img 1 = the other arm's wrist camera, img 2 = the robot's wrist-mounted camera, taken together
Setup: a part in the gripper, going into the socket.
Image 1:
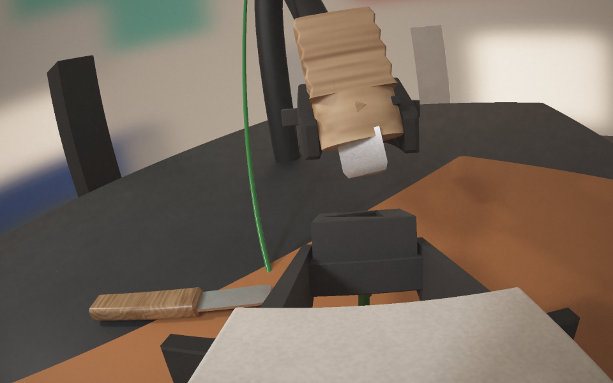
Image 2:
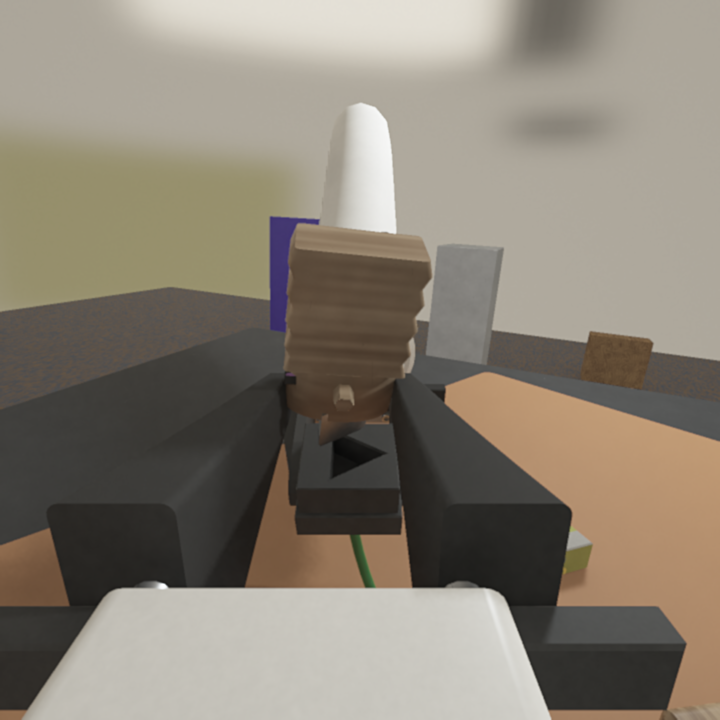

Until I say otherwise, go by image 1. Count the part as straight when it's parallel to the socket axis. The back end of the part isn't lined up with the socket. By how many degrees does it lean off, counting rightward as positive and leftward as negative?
-8°
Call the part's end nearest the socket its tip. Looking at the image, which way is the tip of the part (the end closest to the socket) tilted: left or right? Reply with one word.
right
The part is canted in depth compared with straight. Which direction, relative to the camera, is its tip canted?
Toward the camera
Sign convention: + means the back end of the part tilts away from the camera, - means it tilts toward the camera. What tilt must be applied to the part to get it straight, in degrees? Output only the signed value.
-2
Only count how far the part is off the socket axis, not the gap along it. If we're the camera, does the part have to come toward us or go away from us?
toward us
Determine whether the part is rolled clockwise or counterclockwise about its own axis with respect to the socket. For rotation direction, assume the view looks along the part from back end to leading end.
counterclockwise
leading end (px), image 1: [371, 173]
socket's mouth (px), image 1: [361, 214]
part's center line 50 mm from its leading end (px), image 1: [340, 49]
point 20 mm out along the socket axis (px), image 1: [357, 157]
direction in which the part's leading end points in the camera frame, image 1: [0.20, 0.98, -0.05]
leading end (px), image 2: [333, 428]
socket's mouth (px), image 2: [348, 453]
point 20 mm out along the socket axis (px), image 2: [347, 410]
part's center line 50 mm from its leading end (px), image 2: [354, 294]
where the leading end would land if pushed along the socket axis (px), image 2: [335, 458]
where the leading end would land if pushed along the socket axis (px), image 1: [373, 213]
